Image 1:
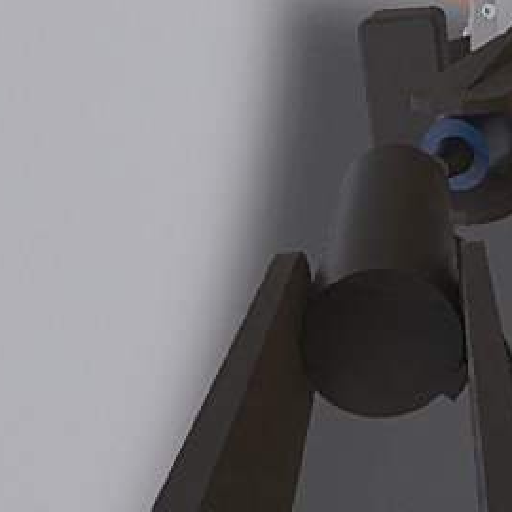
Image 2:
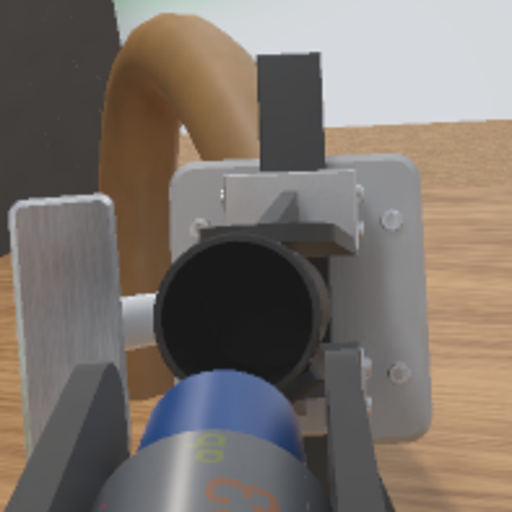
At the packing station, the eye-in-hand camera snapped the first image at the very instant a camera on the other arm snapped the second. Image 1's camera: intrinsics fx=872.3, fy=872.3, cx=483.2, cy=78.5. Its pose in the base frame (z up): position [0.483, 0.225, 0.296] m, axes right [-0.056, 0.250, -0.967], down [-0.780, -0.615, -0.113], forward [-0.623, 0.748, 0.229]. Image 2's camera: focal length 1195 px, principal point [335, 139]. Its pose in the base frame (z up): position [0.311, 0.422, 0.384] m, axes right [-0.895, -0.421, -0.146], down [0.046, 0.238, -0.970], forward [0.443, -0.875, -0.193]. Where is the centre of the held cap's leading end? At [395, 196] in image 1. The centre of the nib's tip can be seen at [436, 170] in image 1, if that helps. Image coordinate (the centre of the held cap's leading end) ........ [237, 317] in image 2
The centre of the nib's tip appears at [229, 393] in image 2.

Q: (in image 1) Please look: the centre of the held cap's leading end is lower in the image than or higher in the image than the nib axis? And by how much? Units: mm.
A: 0.4 mm lower

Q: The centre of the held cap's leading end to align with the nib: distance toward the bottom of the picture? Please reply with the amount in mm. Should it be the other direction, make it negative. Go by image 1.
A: -0.4

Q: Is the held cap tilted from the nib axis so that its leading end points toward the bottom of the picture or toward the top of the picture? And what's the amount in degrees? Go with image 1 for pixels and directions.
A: 1.5° up

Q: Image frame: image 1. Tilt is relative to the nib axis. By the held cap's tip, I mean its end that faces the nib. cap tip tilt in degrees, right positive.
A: -20.1
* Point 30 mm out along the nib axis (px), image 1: [369, 227]
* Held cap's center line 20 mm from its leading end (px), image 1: [390, 245]
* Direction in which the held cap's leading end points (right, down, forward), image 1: [-0.06, -0.22, 0.97]
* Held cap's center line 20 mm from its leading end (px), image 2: [252, 312]
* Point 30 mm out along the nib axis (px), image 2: [240, 286]
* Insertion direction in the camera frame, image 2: [0.04, 0.23, -0.97]
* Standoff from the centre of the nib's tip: 14.7 mm
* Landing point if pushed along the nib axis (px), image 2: [231, 374]
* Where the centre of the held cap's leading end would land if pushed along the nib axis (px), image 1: [426, 171]
